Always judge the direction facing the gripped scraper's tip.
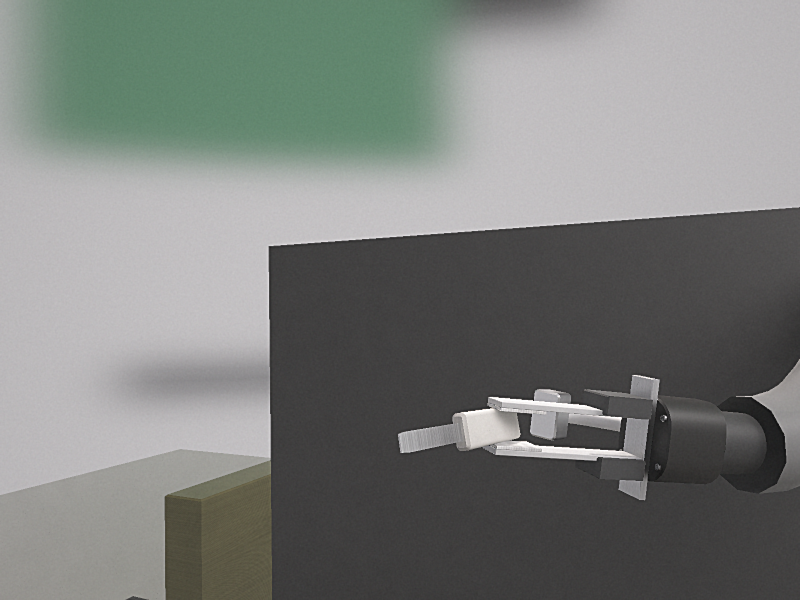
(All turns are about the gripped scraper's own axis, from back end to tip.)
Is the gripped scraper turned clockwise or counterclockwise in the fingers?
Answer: counterclockwise
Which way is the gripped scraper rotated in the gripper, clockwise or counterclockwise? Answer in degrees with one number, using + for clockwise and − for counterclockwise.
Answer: -18
